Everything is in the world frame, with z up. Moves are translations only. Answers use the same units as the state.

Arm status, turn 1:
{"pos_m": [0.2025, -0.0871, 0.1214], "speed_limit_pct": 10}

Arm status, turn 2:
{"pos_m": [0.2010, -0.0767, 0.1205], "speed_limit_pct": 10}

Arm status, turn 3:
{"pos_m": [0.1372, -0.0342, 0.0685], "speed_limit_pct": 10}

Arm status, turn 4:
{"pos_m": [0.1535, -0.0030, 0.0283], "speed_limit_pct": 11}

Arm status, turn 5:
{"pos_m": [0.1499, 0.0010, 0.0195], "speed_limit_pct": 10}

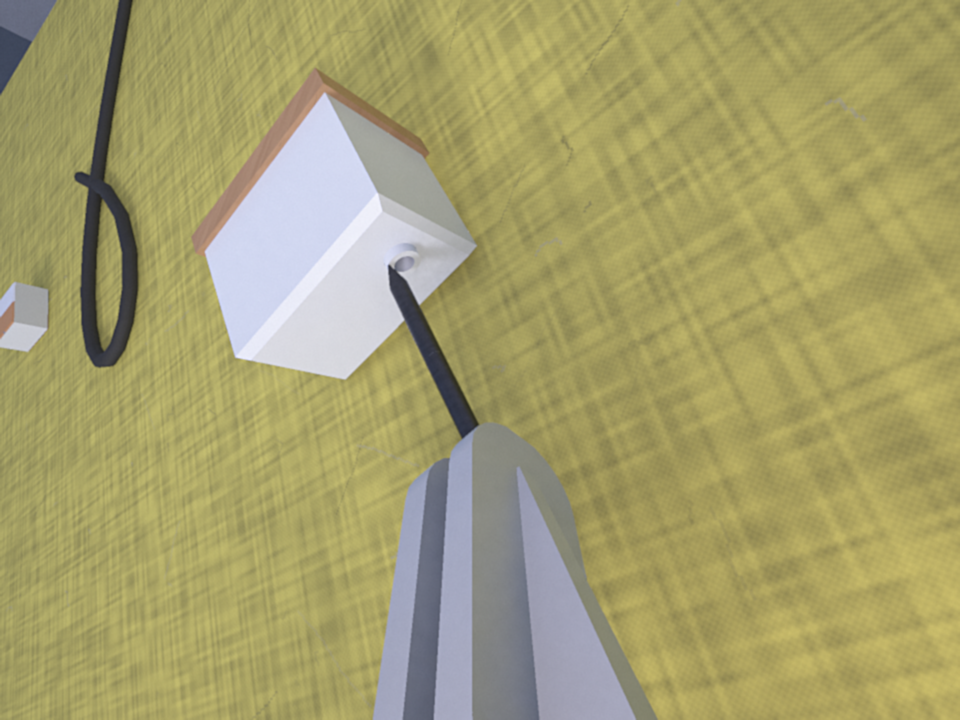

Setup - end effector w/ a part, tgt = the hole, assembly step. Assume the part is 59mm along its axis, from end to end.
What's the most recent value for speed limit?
10%
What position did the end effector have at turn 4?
[0.1535, -0.0030, 0.0283]
